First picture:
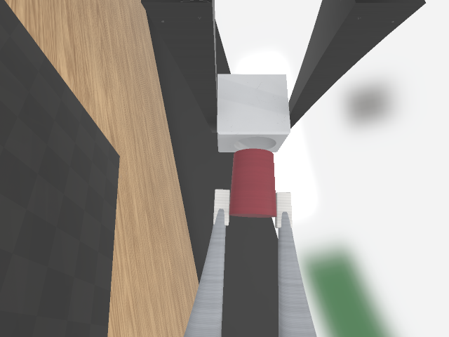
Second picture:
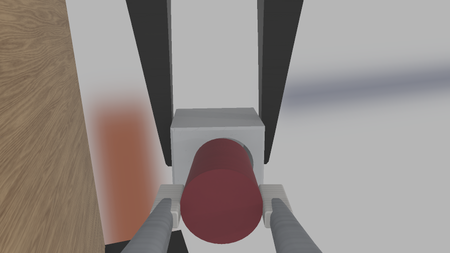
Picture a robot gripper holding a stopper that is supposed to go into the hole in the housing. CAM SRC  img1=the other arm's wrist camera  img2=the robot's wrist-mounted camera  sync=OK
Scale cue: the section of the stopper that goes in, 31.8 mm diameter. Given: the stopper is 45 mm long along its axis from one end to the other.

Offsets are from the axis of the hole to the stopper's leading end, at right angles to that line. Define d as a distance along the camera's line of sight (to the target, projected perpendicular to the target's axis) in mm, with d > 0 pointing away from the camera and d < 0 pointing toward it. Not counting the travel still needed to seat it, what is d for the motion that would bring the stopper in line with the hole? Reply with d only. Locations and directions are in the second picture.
4.4
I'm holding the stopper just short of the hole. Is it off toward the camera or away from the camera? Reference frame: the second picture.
It's off toward the camera.
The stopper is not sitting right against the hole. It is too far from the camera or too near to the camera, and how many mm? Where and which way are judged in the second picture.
Too near to the camera, by 4.4 mm.
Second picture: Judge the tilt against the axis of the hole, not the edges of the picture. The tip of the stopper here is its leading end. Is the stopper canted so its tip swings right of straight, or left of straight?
Right
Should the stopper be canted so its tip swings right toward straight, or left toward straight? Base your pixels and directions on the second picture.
Left
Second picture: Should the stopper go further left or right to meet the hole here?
right
